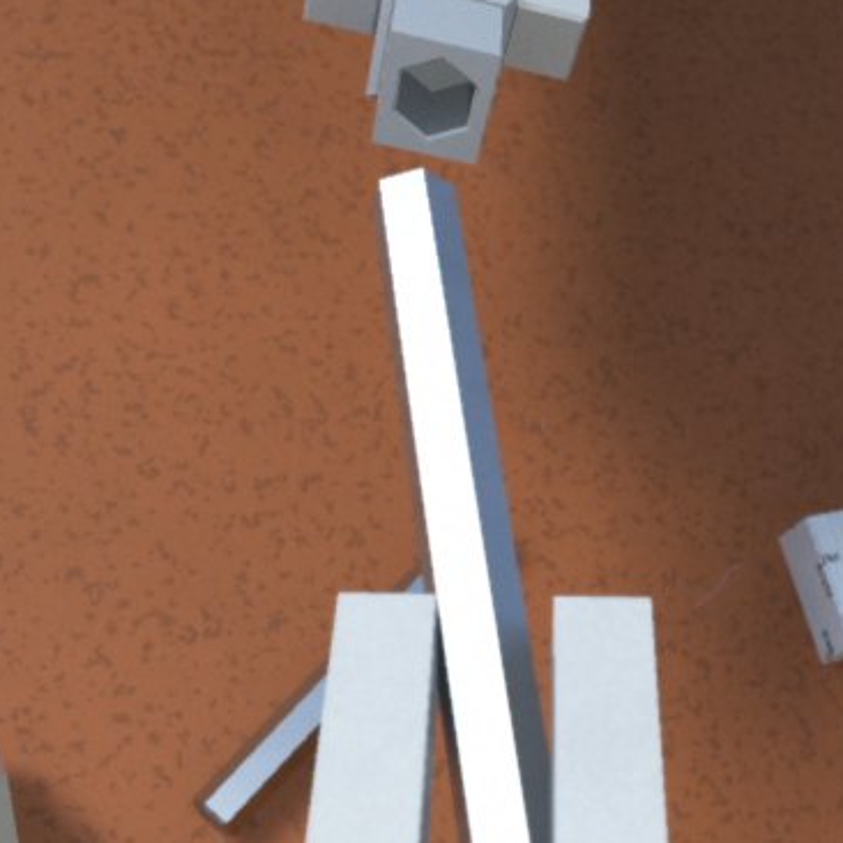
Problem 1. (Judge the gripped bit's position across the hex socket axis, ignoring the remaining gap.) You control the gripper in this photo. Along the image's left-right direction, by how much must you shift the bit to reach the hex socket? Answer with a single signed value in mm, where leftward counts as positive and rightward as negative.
-1 mm

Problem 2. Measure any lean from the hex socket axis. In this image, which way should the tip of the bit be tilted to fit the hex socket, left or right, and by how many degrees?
Right, 11.6 degrees

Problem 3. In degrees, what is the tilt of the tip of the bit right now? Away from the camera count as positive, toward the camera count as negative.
-19.6°

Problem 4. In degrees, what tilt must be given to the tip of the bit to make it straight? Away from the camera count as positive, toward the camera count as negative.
+19.6°

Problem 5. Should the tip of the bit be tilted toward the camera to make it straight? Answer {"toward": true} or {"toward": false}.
{"toward": false}

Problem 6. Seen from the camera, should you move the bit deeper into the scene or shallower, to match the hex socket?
Shallower

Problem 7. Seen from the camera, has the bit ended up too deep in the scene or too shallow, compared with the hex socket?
Too deep

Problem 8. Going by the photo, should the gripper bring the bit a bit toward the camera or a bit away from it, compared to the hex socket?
A bit toward the camera, 5 mm.
